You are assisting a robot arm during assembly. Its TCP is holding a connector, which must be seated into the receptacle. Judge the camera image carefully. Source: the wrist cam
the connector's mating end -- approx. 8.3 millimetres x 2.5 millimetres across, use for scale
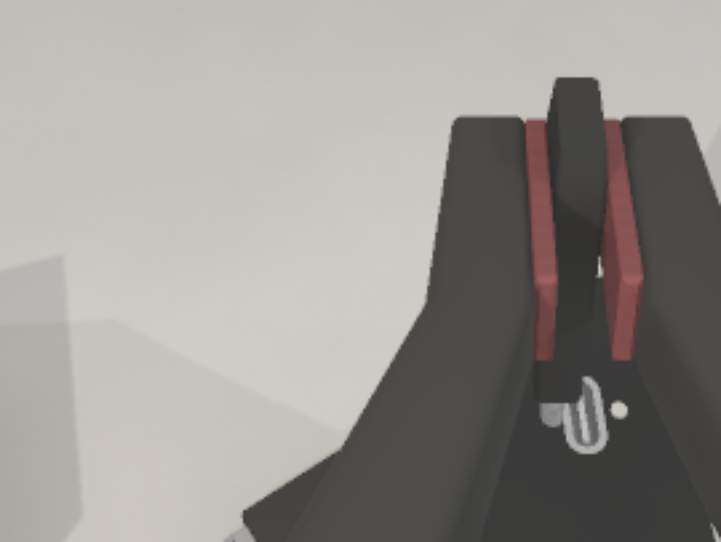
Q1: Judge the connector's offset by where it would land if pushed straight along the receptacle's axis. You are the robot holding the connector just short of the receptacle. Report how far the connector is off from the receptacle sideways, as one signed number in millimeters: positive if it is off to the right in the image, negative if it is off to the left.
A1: -3.9 mm
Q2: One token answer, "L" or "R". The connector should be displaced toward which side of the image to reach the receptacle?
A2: R
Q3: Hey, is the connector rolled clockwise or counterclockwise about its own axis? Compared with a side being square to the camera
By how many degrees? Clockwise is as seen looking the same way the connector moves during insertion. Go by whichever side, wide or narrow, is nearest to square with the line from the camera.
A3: 8 degrees counterclockwise
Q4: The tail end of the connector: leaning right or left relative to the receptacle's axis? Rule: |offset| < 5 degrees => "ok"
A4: ok
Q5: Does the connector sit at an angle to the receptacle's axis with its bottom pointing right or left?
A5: left
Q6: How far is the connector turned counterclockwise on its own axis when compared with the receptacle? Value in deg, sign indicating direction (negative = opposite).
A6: -3
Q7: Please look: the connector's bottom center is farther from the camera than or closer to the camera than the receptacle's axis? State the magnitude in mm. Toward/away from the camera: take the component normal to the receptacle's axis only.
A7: 2.8 mm closer
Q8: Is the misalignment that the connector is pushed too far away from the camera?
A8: No
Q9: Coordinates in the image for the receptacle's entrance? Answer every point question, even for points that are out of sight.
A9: (583, 413)
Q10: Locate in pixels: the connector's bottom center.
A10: (550, 395)
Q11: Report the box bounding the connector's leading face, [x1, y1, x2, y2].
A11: [538, 364, 562, 427]
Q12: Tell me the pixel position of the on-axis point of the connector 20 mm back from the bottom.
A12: (562, 283)
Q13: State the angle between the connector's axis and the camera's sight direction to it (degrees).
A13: 34
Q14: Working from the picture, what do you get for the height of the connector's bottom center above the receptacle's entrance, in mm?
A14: 7.0
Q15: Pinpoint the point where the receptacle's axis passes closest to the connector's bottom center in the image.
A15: (585, 377)
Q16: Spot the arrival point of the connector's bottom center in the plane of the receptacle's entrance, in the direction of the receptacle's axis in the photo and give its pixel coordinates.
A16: (549, 431)
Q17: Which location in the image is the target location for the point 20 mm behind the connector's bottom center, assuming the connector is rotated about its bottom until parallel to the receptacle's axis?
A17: (554, 280)
